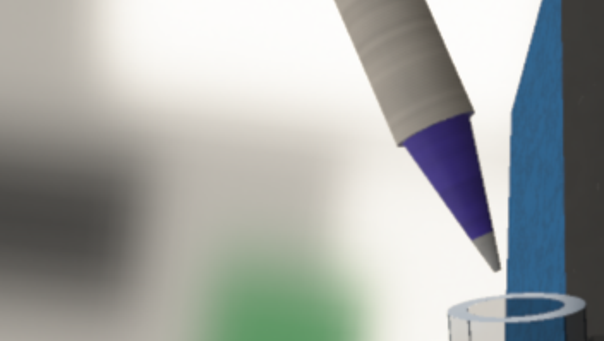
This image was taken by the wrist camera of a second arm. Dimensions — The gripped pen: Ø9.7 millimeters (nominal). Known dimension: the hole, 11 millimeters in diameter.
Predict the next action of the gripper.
Tilt the gripped pen's tail end 20° to the right and 8° nearer to the camera, pivoting on its leading end. Shift the gripped pen 1.7 mm to the right and 0.7 mm nearer to the camera. Then push it straight in.
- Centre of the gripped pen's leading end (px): (498, 271)
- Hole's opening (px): (515, 306)
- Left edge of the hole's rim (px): (467, 309)
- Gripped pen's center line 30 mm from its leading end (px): (391, 27)
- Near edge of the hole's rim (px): (516, 317)
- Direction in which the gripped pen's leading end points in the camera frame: [0.40, 0.92, -0.02]
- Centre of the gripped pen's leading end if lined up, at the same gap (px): (513, 271)
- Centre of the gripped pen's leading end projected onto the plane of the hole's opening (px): (500, 306)
